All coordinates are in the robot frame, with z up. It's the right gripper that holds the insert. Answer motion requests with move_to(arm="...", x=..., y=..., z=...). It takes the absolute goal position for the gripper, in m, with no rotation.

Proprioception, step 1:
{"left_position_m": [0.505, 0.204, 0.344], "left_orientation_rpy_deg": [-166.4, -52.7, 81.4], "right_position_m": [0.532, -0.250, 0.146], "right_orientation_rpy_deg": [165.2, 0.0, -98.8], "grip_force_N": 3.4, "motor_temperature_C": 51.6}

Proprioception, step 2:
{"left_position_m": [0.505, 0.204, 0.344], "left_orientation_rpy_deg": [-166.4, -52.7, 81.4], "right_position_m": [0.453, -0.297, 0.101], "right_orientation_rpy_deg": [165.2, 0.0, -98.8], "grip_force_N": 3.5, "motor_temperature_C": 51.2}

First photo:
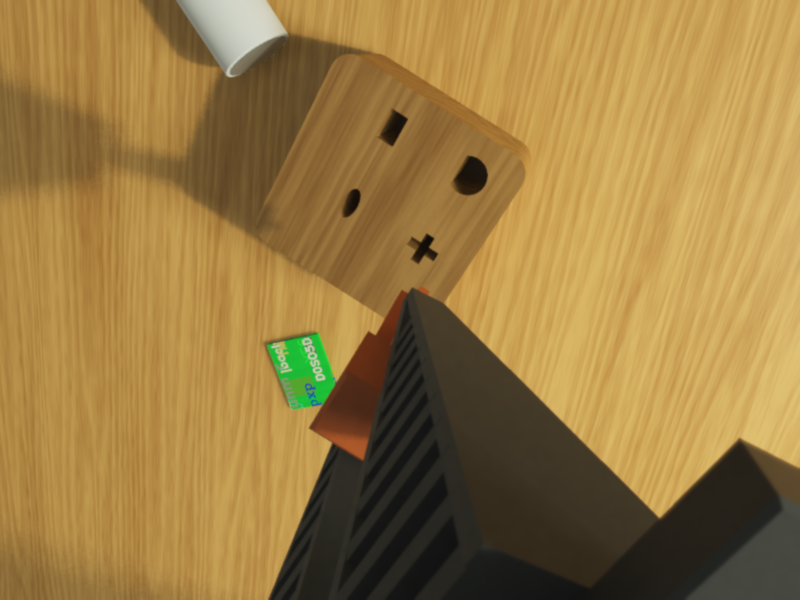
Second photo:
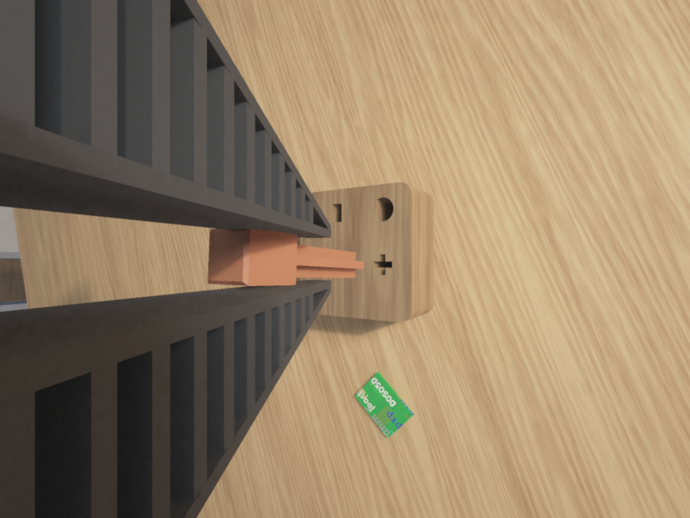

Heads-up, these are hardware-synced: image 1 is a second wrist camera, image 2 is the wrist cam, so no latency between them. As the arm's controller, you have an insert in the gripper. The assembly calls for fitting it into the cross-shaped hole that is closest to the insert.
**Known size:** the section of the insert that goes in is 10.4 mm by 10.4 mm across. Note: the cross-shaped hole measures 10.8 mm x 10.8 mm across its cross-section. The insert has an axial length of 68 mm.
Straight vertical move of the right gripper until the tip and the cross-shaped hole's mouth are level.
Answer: move_to(arm="right", x=0.453, y=-0.297, z=0.059)

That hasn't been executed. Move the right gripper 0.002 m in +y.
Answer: move_to(arm="right", x=0.453, y=-0.295, z=0.101)
